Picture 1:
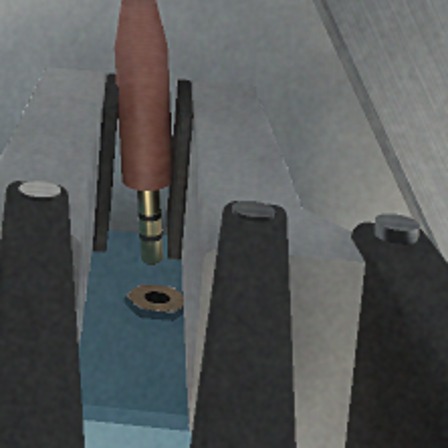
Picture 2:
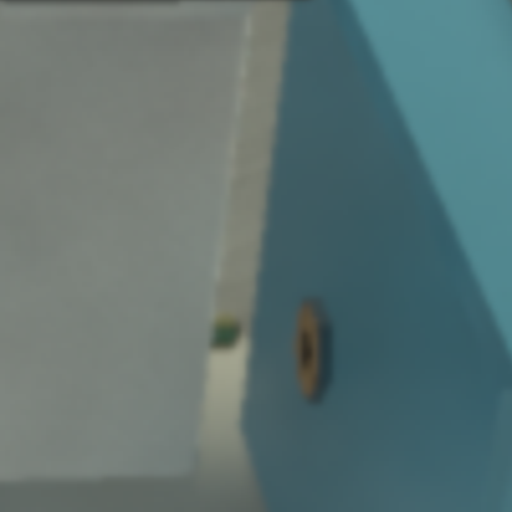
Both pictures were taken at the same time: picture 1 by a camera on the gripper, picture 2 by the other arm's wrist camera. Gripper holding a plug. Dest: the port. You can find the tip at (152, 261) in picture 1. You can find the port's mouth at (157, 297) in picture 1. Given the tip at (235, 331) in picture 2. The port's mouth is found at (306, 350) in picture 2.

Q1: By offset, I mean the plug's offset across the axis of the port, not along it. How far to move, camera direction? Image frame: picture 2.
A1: 2.9 mm away from the camera.
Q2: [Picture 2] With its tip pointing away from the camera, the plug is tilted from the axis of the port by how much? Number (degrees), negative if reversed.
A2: 8.6
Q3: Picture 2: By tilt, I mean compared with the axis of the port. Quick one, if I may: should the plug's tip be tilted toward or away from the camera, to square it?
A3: Toward
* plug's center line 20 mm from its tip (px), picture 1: (146, 143)
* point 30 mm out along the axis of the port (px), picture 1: (171, 118)
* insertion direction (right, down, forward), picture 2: [0.98, -0.03, 0.17]
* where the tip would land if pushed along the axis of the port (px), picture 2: (313, 329)
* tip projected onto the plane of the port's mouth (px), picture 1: (148, 306)
